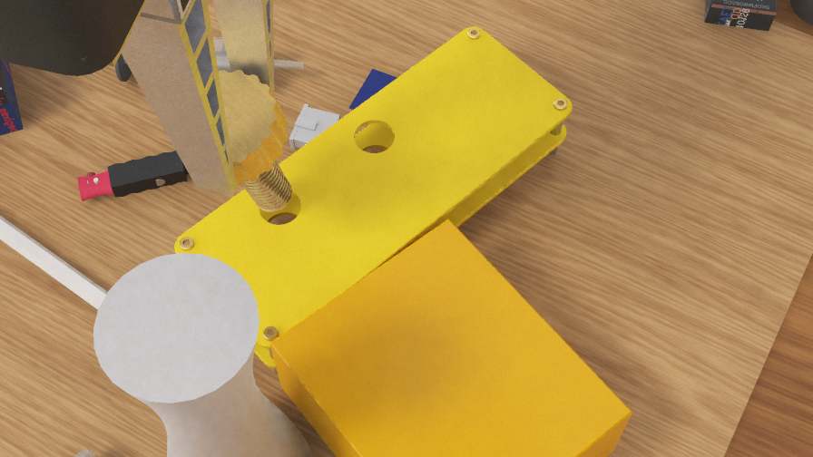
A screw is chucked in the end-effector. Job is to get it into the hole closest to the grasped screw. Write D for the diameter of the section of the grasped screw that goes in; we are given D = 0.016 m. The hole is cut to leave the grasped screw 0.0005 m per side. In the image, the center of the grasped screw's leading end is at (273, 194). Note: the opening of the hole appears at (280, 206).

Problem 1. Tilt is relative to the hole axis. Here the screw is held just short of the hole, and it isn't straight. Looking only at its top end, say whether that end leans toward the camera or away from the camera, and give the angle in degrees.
Toward the camera, 4°

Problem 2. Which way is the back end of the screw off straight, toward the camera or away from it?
Toward the camera, by 4°.

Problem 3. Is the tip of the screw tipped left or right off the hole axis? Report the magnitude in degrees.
right, 11 deg

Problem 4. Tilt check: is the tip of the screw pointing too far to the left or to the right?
right

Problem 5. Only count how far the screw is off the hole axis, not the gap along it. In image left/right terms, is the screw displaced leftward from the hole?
Yes

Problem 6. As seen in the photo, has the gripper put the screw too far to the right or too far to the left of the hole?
It has put it too far to the left.

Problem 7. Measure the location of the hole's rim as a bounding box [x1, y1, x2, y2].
[258, 188, 301, 224]

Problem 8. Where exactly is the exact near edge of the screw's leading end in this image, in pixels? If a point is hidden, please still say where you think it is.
(277, 210)

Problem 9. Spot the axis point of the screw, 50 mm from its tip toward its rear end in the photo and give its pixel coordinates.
(234, 135)

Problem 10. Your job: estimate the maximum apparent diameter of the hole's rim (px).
42 px

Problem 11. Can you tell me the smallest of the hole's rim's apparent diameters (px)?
35 px

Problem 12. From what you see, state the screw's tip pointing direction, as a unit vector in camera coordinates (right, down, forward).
[0.17, 0.39, 0.90]

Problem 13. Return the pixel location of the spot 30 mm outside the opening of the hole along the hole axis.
(271, 165)

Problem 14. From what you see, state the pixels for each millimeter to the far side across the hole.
2.1

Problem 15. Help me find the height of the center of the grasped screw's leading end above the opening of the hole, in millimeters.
8.4 mm

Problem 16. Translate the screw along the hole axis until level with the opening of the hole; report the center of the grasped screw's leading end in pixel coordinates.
(275, 205)
